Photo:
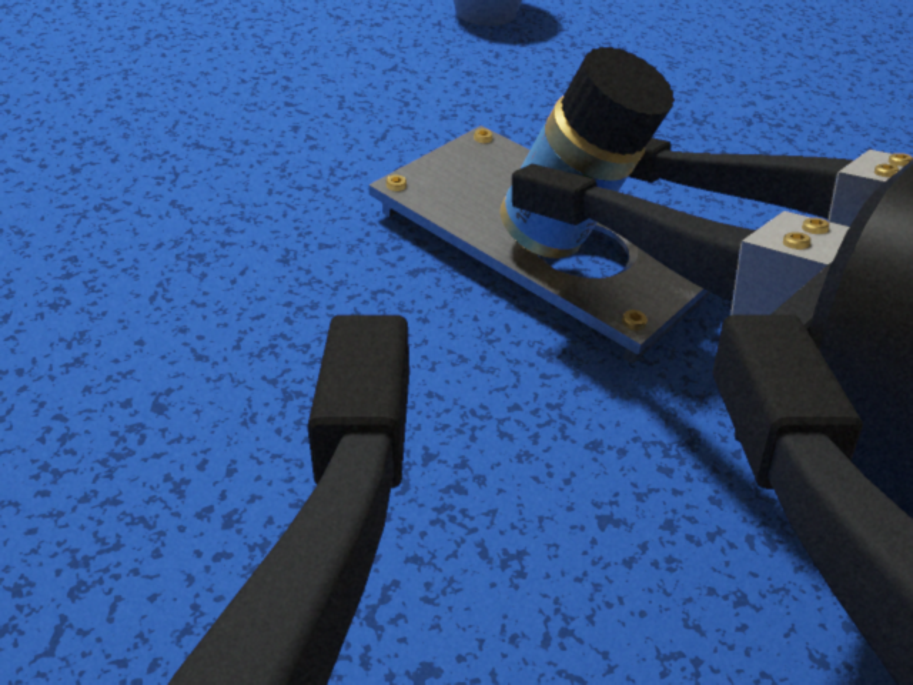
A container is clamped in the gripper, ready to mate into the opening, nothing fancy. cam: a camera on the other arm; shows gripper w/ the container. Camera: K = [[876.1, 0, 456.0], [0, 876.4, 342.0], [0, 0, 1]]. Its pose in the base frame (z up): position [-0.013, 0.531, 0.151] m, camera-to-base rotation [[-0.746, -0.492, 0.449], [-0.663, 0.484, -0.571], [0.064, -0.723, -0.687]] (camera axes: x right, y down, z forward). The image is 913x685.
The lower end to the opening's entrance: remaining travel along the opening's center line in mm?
4.6 mm
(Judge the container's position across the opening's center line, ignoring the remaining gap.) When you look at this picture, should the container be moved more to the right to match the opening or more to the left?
right
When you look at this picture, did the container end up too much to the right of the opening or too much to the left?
left
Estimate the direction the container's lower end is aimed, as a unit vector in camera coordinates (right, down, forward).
[-0.34, 0.57, 0.75]
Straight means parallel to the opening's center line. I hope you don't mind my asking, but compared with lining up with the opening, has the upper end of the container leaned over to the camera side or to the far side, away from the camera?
Camera side
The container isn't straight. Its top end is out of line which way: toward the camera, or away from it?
toward
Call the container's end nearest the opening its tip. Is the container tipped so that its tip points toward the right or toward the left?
Its tip points toward the left.
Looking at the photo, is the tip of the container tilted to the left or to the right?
To the left.
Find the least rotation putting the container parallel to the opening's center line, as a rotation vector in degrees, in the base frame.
[-4, 18, 0]
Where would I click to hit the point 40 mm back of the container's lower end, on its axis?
[610, 112]
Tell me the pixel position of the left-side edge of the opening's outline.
[538, 236]
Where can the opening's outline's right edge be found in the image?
[630, 251]
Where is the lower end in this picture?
[538, 228]
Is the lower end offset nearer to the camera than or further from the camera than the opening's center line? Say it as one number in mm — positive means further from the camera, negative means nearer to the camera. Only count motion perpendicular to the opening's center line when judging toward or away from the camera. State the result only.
-2.9
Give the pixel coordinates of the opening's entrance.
[584, 243]
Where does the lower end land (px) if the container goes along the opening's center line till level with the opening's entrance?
[536, 242]
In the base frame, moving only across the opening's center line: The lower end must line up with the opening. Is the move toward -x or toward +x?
-x
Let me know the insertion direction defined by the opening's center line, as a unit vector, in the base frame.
[0.00, 0.00, -1.00]
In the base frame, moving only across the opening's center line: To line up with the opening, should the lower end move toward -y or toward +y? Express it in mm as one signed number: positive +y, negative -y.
-8.9
